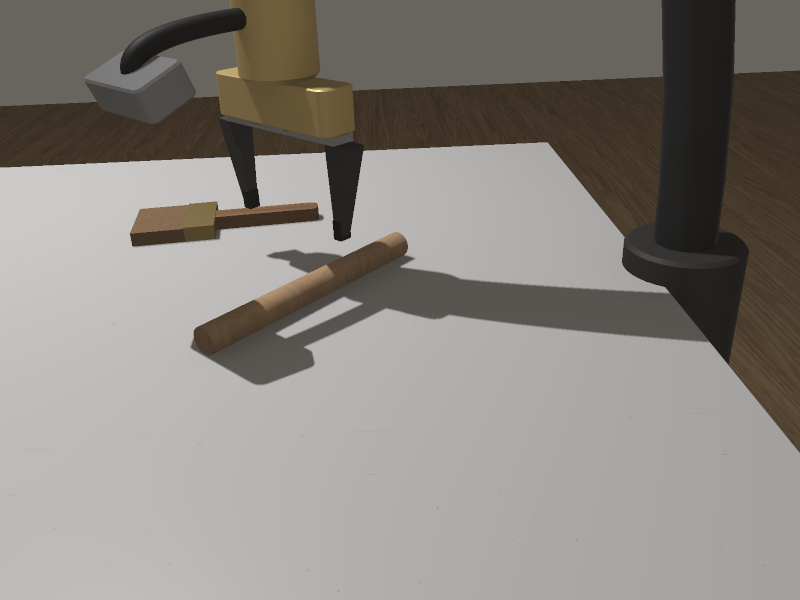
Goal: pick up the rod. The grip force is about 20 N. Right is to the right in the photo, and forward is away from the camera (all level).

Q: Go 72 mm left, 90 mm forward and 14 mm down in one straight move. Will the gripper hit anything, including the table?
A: No
